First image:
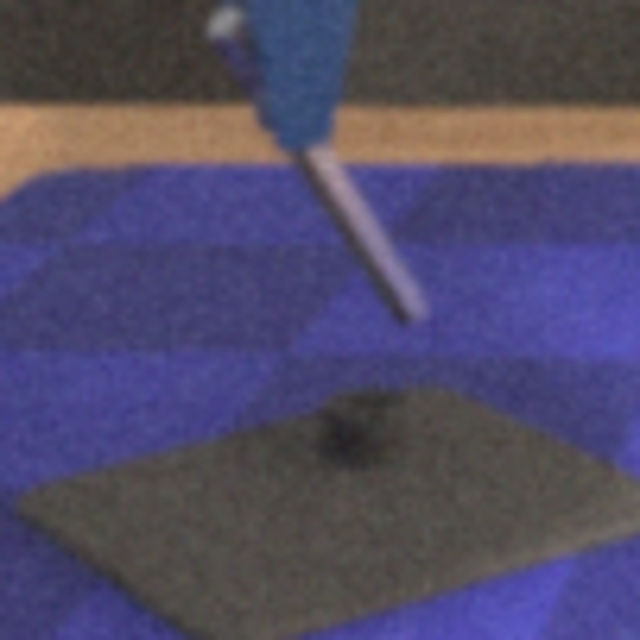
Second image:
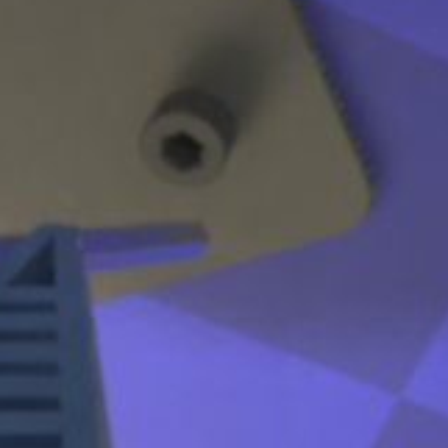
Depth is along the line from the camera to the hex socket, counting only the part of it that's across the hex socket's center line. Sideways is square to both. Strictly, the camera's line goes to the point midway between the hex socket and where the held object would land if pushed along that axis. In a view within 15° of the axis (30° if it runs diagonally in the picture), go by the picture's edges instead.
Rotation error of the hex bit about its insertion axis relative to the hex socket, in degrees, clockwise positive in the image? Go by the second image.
+18
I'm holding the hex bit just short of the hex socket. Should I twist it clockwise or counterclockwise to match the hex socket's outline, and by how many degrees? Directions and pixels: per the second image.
Counterclockwise, 18 degrees.
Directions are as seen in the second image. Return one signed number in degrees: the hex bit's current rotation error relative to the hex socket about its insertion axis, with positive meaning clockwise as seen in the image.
18
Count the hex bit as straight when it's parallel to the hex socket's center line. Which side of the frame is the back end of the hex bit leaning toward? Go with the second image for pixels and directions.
Left
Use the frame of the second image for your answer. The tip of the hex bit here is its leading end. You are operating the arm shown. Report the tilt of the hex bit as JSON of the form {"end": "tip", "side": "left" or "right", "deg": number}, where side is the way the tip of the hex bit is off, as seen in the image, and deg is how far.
{"end": "tip", "side": "right", "deg": 27}
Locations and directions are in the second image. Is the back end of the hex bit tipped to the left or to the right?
left
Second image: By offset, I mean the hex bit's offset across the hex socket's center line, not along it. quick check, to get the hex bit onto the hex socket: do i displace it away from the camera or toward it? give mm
toward the camera, 5.0 mm
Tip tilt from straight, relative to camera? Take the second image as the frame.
17° away from the camera.
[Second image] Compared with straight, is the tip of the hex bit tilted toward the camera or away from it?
The tip is tilted 17° away from the camera.
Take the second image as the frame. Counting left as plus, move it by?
5.9 mm
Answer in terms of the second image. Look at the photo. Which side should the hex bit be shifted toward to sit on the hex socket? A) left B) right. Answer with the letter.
A
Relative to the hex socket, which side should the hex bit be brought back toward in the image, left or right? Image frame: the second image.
Left
